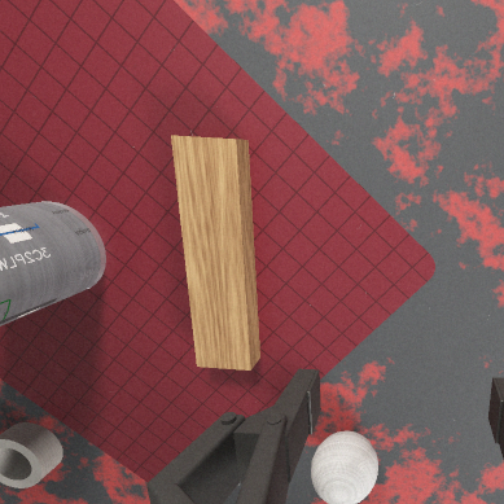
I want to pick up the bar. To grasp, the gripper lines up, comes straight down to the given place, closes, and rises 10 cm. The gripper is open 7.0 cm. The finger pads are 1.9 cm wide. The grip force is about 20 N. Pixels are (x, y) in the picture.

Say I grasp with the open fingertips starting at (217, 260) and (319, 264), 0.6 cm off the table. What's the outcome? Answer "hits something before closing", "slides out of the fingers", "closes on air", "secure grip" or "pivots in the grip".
hits something before closing
